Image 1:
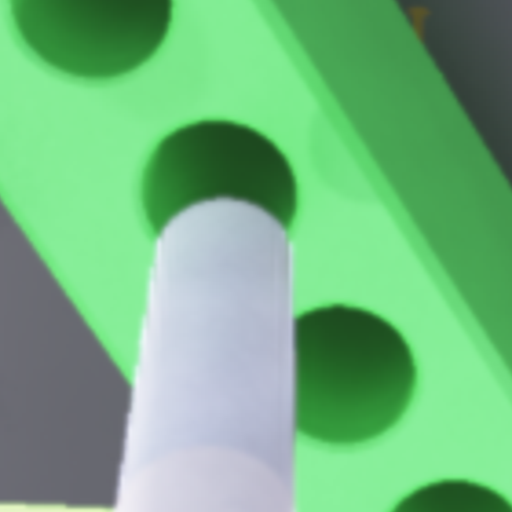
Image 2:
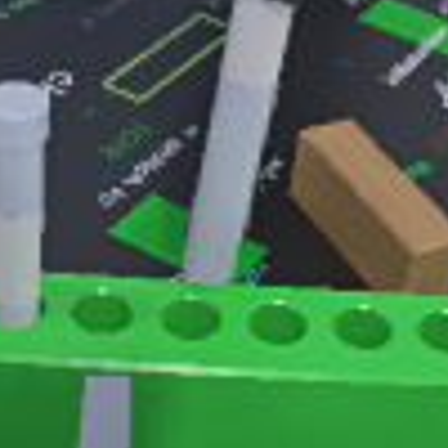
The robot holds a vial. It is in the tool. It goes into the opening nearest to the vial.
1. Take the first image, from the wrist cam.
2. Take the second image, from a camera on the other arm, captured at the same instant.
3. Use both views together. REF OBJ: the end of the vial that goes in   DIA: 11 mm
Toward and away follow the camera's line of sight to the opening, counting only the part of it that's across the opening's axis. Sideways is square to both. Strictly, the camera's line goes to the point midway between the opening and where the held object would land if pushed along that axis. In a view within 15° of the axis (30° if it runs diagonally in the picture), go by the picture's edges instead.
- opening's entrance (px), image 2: x=190, y=316
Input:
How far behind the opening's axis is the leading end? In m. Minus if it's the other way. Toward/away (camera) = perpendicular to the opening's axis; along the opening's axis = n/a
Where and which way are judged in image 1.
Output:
0.000
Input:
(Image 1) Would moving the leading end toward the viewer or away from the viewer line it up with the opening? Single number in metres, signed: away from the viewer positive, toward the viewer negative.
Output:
0.000
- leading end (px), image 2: x=206, y=271
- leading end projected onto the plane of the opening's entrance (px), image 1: x=247, y=212
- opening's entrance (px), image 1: x=218, y=195
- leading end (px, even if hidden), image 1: x=224, y=260
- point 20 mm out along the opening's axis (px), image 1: x=178, y=274
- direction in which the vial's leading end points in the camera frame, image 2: [-0.15, 0.83, 0.53]
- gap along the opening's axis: 0.012 m
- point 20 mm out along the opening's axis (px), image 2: x=198, y=247
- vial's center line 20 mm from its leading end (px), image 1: x=218, y=355
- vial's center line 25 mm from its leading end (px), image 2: x=228, y=173
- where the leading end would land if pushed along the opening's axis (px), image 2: x=201, y=313
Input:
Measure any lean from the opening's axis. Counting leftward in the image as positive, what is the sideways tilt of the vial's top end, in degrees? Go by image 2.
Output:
-4°
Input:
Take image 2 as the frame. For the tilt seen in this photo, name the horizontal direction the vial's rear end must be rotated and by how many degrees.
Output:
Left, 4°
